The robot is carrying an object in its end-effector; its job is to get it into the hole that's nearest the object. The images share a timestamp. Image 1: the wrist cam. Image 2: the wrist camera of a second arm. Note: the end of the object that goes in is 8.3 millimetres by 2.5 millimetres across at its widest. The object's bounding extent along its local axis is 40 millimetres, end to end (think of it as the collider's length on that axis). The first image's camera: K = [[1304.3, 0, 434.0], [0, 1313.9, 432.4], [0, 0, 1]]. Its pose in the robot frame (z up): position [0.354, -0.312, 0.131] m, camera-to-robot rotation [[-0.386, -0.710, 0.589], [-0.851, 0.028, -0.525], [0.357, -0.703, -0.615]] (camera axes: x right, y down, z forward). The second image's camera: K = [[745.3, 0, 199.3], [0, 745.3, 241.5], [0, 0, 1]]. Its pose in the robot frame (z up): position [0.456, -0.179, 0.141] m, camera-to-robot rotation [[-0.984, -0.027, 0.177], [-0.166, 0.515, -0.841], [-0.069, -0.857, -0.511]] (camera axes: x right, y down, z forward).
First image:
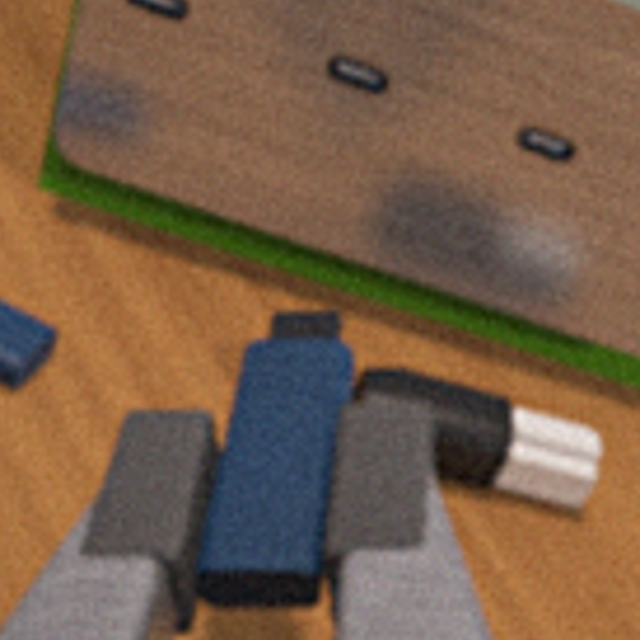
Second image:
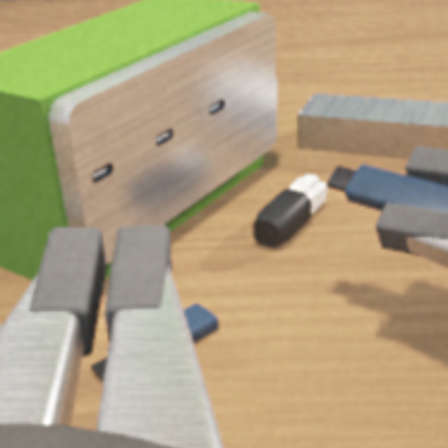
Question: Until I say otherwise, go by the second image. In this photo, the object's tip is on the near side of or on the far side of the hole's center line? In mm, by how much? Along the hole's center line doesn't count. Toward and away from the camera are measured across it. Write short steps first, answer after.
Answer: The second image: leading end at (332, 176), hole at (164, 137)
The first image: leading end at (307, 317), hole at (357, 75)
Let g be the gap along the axis, d the offset away from the second image's camera, and s the offset downward in the second image
s ≈ 0.3 mm
In the second image it looks 50.1 mm out along the axis: 0.8 g + 0.6 d = 50.1
In the first image it looks -1.0 mm across the axis (right is positive): 0.78 d - 0.62 s = -1.0
Solving: g = 63.4 mm, d = -1.0 mm
Final answer: near side, 1.0 mm
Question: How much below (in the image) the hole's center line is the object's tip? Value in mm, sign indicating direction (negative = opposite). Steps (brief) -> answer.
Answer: Leading end at (332, 176), hole at (164, 137)
Gap along the axis ≈ 63.3 mm
Pushed straight in, it lands at (162, 137)
Its miss has a component of 0.8 px toward the bottom of the picture
Scale that way ≈ 2.98 px/mm
Offset = 0.8 / 2.98 = 0.3 mm
Final answer: +0.3
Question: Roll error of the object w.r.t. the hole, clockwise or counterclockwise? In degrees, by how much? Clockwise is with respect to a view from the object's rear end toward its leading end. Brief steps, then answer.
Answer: Across its leading end, its midline runs from (325, 186) to (338, 166)
Matched to the hole, that would run from (325, 181) to (338, 170)
So it's rolled about 23° counterclockwise
Final answer: counterclockwise, 23°
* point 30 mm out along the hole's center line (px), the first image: (340, 175)
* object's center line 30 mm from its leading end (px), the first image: (272, 510)
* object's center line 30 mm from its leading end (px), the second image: (431, 204)
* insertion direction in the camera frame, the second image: [-0.81, -0.25, 0.53]
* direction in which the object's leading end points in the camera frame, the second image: [-0.81, -0.30, 0.50]
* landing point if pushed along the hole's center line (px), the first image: (351, 71)
